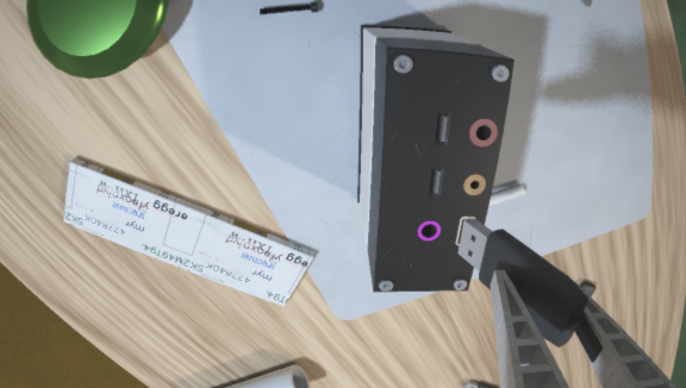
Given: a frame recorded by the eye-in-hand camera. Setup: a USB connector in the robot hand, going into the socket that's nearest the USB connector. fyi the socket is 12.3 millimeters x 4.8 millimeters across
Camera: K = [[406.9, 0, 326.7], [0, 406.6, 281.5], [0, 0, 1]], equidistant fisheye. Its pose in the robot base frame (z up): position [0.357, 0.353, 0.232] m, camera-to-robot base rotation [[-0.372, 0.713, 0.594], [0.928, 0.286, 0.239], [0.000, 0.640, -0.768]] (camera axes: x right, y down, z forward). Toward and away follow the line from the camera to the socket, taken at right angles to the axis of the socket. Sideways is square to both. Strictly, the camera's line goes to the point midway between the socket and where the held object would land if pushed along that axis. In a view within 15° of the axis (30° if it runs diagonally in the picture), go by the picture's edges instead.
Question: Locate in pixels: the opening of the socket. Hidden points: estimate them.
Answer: (436, 183)
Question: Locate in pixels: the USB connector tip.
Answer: (465, 235)
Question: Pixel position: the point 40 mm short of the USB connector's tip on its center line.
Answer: (558, 311)
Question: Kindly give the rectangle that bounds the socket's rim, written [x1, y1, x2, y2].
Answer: [428, 168, 443, 197]
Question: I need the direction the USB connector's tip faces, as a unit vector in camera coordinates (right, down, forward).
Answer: [-0.39, -0.54, 0.75]
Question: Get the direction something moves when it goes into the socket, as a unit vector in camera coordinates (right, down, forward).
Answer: [0.00, -0.64, 0.77]
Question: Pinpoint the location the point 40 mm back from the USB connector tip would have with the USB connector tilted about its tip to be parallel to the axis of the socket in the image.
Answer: (507, 328)
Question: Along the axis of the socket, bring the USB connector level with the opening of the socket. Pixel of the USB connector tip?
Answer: (439, 183)
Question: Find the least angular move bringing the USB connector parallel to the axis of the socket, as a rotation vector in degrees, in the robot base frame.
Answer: [20, 12, 0]
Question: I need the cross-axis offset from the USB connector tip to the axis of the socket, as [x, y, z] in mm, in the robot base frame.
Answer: [0.6, -1.1, 0.0]
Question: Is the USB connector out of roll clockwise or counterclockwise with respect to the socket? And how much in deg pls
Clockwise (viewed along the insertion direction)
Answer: clockwise, 1 degree
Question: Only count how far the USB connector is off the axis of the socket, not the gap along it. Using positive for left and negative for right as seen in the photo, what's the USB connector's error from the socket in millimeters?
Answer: -1.1 mm
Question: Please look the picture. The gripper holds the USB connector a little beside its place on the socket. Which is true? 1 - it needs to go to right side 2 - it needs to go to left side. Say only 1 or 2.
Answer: 2
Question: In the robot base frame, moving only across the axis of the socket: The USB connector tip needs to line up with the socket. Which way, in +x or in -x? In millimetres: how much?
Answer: +x, 0.6 mm
